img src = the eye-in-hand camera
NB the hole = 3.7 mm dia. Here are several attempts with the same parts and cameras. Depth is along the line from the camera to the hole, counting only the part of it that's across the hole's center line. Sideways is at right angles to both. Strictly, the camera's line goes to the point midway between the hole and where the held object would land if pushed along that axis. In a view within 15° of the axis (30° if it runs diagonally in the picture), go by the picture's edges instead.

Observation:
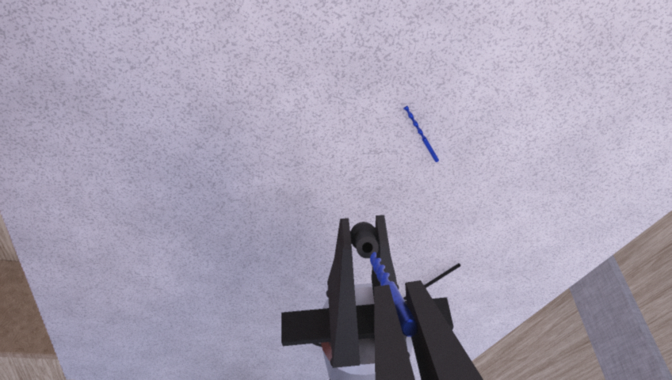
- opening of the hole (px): (367,247)
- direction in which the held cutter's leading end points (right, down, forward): [-0.05, -0.08, 1.00]

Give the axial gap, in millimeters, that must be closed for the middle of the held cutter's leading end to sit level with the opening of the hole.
Can't tell exactly from nearly end-on: about 1 to 19 mm. A look from the side would help.

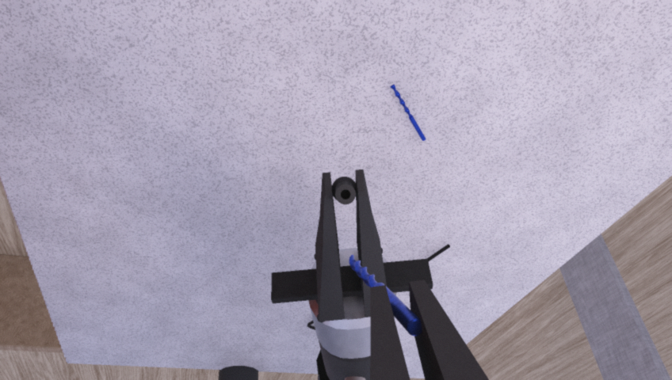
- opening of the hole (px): (345,194)
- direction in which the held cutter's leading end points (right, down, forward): [-0.19, -0.06, 0.98]

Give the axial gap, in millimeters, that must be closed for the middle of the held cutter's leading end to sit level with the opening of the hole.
Can't tell exactly from nearly end-on: about 18 to 37 mm. A look from the side would help.

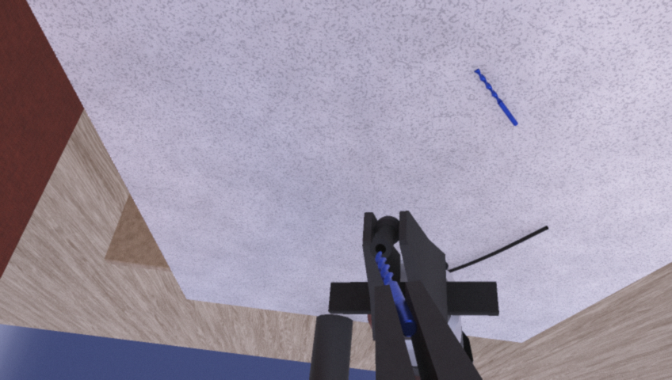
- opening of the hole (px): (380,249)
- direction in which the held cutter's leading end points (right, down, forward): [-0.02, -0.08, 1.00]
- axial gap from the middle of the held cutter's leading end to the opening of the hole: 8 mm

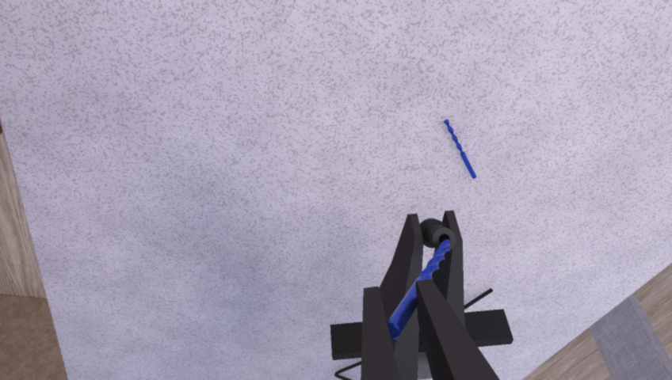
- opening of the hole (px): (444,239)
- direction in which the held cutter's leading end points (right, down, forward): [0.37, -0.17, 0.91]

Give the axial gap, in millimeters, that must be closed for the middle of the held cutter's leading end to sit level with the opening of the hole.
Can't tell exactly from nearly end-on: about 0 to 14 mm. A look from the side would help.

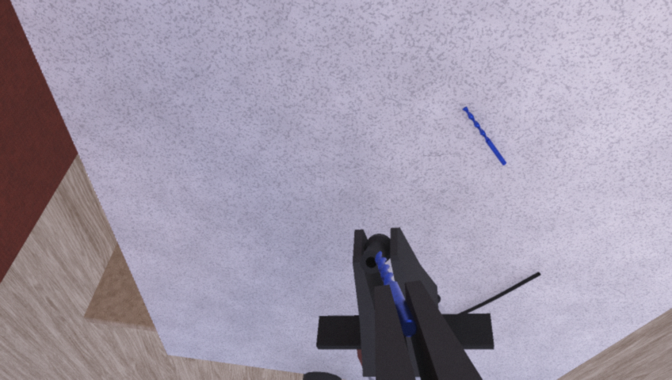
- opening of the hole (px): (371,262)
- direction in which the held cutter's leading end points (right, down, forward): [-0.02, -0.08, 1.00]
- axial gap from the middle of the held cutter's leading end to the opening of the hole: 3 mm

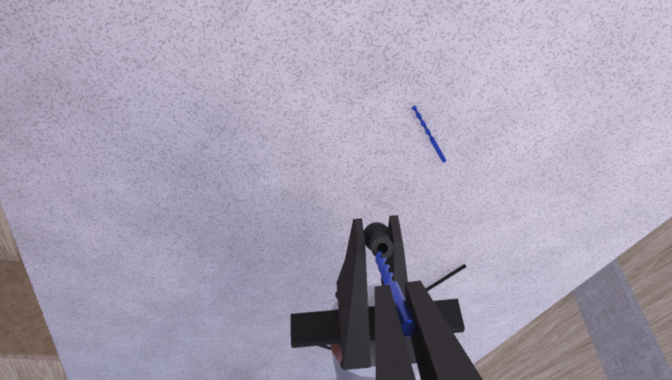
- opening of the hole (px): (382,248)
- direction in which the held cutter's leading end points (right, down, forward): [-0.02, -0.08, 1.00]

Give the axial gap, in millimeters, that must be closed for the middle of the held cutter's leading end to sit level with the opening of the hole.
Can't tell exactly from nearly end-on: about 0 to 16 mm. A look from the side would help.
